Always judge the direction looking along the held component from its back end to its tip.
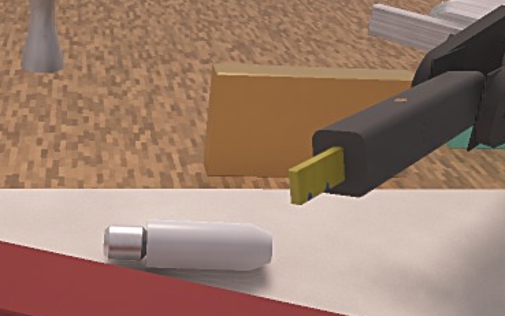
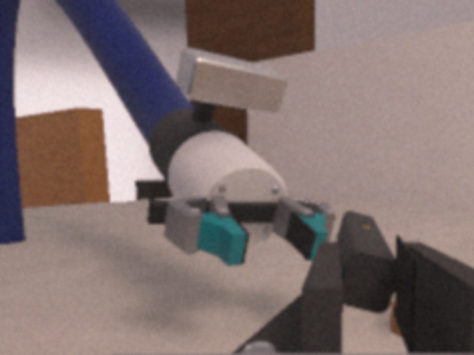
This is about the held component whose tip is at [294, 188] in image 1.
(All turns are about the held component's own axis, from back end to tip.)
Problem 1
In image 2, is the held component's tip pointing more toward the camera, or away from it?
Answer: Away

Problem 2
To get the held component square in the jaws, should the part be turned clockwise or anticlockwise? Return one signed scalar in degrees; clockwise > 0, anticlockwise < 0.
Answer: -15
